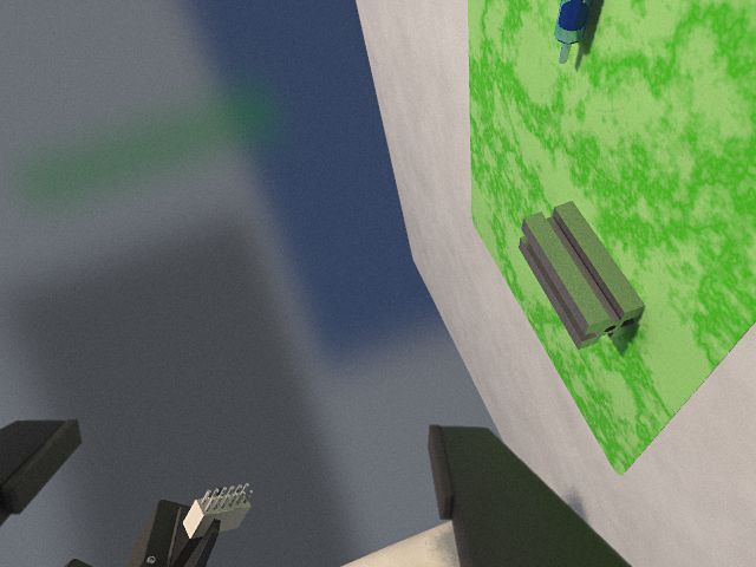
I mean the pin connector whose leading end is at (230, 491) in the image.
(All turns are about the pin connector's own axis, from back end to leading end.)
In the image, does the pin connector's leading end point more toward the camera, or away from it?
toward
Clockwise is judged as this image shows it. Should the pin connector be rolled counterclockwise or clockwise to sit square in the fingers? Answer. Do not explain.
clockwise
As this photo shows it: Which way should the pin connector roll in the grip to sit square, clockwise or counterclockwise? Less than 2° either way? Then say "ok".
clockwise
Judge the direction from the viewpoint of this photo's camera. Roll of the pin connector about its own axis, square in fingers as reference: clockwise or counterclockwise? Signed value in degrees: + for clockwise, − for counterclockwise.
-31
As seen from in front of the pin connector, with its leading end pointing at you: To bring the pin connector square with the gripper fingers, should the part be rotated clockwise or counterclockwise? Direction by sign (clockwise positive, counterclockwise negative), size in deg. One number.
31
